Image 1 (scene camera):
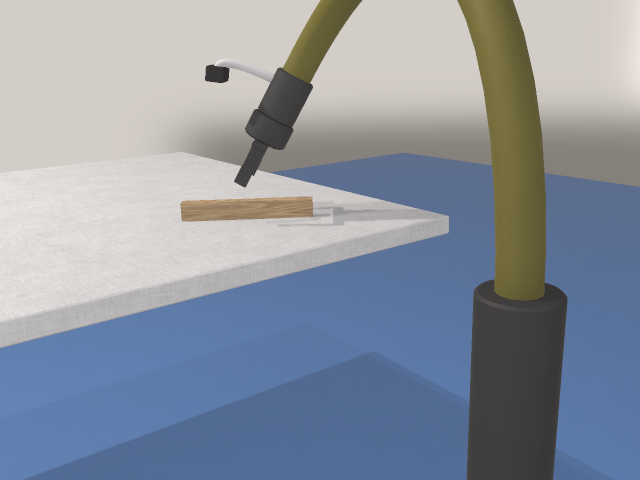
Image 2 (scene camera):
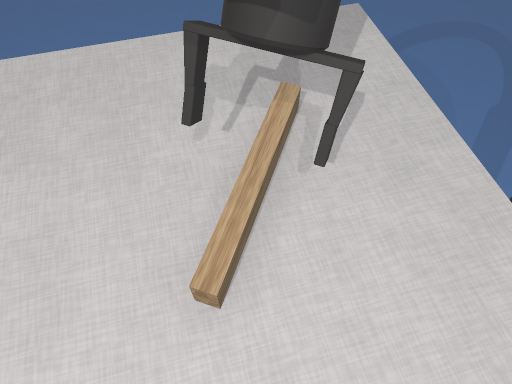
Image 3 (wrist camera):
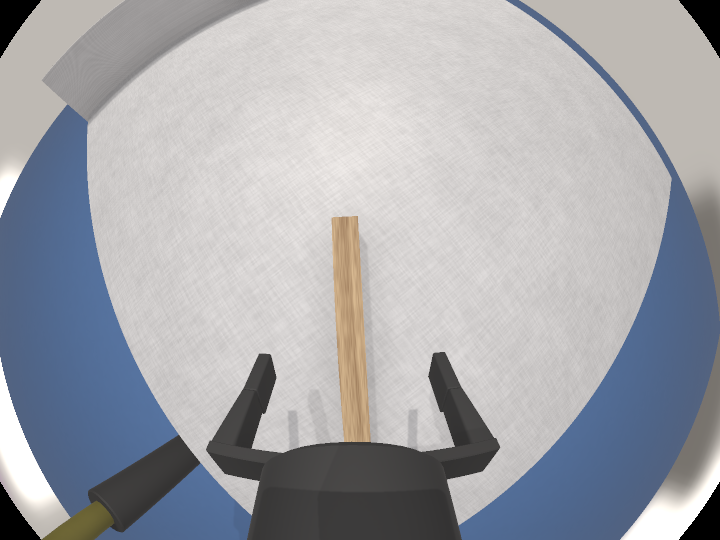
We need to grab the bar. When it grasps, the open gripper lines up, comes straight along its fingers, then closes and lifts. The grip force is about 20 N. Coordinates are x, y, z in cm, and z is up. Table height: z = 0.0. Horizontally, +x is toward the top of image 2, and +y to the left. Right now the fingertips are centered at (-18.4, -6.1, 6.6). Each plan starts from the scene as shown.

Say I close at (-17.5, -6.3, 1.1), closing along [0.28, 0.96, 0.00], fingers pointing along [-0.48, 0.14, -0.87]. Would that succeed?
Yes

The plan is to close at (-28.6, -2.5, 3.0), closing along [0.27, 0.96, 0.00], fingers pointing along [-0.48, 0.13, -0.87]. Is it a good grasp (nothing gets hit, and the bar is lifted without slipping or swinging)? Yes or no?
Yes

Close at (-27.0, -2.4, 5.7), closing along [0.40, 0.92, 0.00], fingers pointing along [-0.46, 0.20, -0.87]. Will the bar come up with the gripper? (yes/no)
no

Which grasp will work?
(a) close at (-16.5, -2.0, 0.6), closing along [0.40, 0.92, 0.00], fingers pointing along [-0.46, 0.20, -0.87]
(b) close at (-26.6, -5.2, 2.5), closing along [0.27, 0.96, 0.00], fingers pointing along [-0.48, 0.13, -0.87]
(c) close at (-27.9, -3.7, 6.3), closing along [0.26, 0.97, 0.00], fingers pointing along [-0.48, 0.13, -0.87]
(b)

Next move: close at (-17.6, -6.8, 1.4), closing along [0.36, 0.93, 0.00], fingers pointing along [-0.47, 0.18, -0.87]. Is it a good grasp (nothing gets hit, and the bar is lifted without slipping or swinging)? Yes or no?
Yes
